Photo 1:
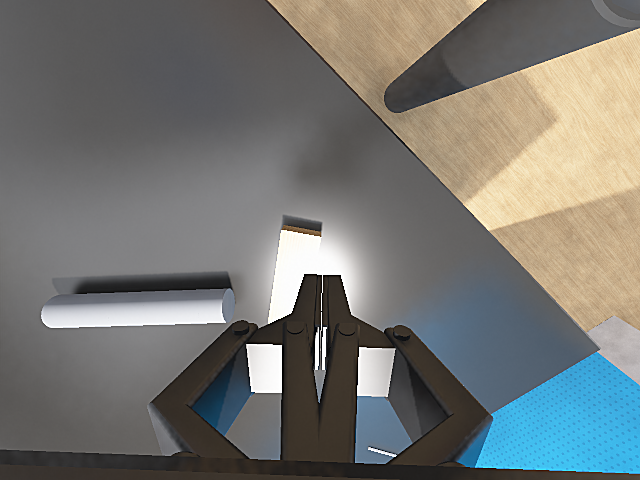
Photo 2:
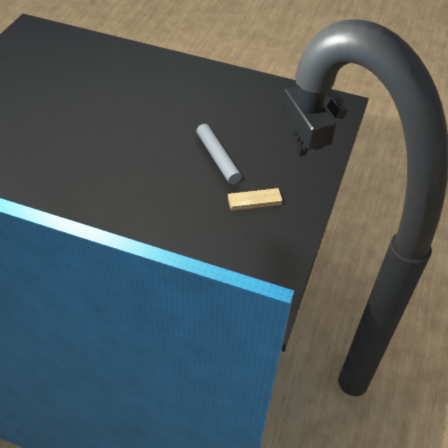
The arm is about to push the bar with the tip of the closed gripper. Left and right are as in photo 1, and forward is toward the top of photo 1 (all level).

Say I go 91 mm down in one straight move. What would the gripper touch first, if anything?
Nothing
